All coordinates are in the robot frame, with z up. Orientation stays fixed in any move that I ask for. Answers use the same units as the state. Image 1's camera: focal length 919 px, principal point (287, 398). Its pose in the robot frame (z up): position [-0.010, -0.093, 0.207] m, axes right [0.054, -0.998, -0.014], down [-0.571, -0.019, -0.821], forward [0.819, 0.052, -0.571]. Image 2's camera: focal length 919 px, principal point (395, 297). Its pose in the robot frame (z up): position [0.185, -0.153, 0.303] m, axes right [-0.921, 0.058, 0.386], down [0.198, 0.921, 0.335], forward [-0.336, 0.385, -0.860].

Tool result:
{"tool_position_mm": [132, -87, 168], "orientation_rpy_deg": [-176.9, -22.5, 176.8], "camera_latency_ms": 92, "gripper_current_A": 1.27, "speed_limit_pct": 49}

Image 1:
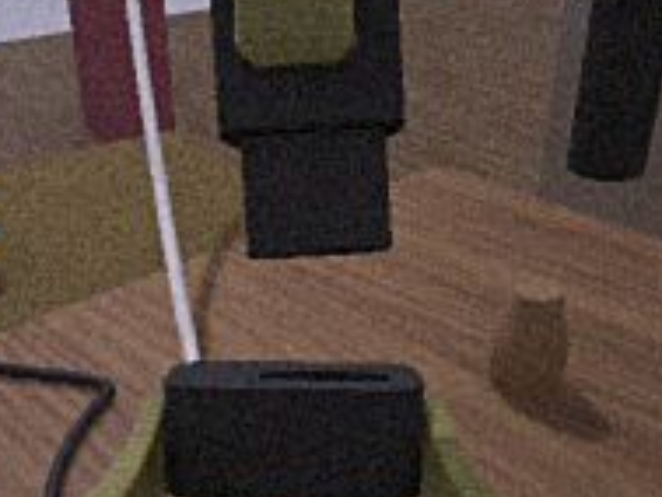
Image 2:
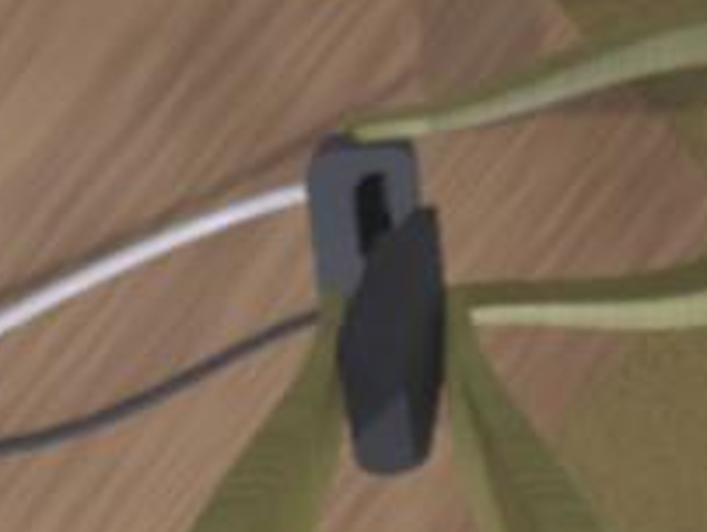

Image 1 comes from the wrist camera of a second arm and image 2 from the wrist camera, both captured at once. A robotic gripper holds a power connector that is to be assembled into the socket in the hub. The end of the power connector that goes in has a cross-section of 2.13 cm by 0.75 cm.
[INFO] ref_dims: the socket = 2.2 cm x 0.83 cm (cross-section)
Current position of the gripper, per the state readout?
[132, -87, 168]
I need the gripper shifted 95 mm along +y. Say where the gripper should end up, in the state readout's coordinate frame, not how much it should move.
[132, 8, 168]
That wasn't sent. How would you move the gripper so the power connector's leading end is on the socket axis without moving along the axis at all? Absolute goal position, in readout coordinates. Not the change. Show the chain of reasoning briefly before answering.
Now at [132, -87, 168]
Move by [10, -1, -4]
x: 132 + 10 = 142
y: -87 - 1 = -88
z: 168 - 4 = 164
So: [142, -88, 164]
